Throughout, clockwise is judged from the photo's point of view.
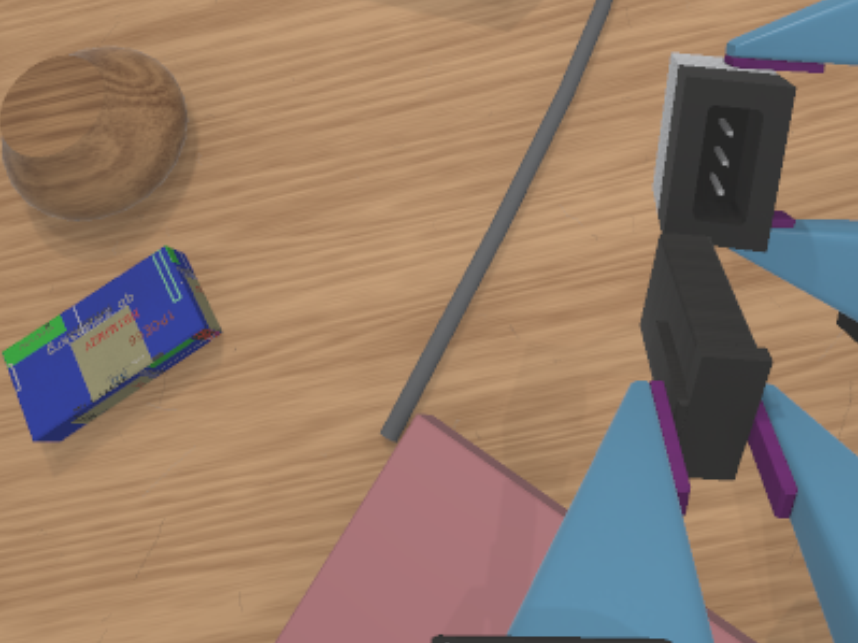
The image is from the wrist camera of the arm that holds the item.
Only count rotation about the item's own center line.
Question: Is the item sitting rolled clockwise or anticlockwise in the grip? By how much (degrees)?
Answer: 4 degrees clockwise
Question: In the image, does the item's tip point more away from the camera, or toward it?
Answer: away
